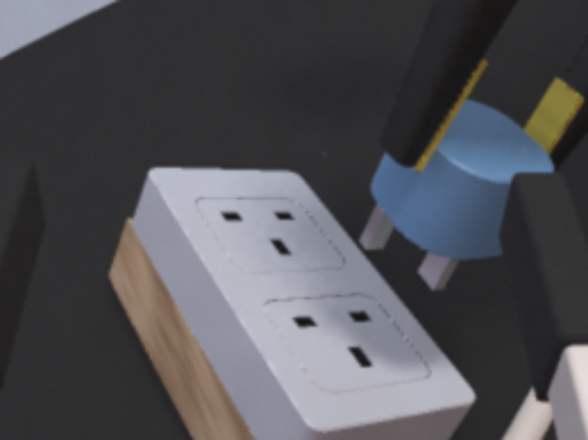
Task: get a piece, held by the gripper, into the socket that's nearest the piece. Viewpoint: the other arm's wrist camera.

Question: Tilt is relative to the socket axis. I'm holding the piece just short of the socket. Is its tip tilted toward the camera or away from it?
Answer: Away from the camera.
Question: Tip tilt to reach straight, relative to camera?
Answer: 3° toward the camera.
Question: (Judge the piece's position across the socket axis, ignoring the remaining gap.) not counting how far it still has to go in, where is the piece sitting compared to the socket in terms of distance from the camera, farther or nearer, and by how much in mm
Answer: farther, 4.5 mm
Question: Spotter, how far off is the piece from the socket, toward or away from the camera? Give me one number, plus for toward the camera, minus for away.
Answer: -4.5 mm
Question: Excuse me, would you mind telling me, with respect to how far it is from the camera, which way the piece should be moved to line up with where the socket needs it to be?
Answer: Nearer the camera
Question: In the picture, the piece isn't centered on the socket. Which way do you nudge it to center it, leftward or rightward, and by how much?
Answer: Leftward, 7.2 mm
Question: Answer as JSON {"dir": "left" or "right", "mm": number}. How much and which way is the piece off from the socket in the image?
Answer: {"dir": "right", "mm": 7.2}
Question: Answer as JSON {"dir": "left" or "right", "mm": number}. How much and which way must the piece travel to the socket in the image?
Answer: {"dir": "left", "mm": 7.2}
